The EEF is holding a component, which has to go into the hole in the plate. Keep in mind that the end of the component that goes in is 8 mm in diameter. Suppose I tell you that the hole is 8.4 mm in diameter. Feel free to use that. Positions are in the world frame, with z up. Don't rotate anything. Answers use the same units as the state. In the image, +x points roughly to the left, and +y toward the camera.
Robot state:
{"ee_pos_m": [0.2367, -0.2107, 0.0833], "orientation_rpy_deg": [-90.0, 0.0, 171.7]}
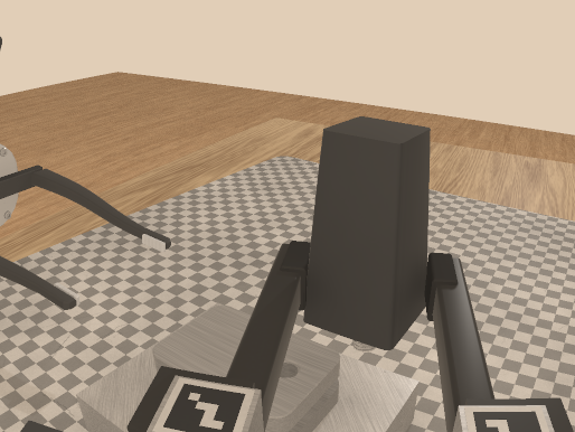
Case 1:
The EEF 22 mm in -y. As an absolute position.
[0.2367, -0.2327, 0.0833]
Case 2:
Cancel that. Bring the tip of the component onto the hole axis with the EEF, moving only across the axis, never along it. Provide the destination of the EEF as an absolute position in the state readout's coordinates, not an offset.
[0.2624, -0.2158, 0.0833]
